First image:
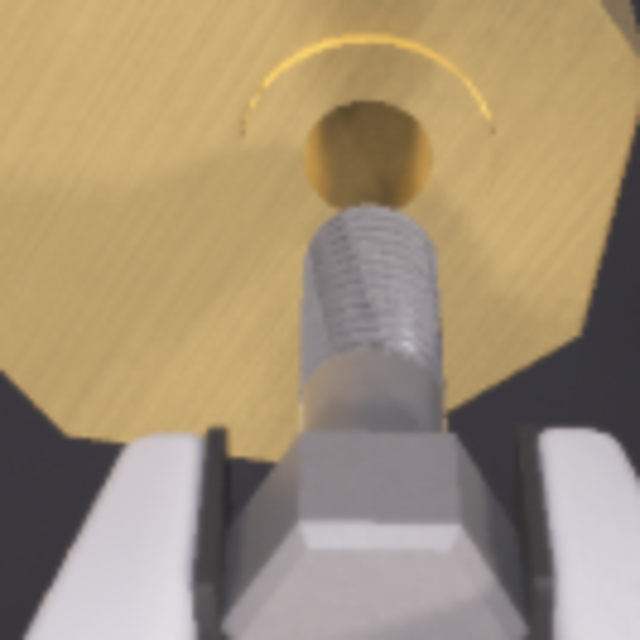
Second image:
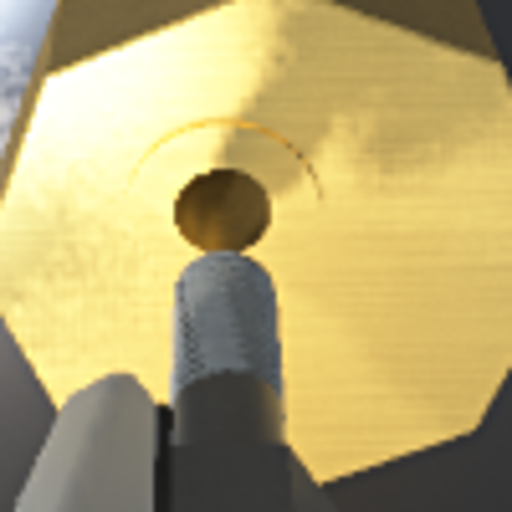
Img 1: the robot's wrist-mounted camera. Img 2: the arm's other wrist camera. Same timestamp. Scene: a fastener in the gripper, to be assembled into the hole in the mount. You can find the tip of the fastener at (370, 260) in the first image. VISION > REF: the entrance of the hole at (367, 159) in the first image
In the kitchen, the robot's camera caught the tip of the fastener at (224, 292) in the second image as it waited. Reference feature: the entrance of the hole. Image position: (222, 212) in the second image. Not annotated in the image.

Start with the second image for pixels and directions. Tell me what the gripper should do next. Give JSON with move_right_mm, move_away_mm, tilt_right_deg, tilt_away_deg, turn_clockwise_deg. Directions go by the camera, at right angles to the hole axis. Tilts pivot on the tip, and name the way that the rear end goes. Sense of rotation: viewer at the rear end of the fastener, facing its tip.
{"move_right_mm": 0.0, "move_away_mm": 0.1, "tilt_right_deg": 0, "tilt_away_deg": 0, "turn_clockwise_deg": 0}
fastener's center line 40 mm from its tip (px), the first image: (375, 612)
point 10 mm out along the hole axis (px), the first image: (369, 222)
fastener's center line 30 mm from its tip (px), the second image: (229, 501)
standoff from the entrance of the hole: 15.6 mm
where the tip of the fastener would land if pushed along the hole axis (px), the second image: (222, 211)
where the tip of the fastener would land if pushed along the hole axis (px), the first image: (368, 159)
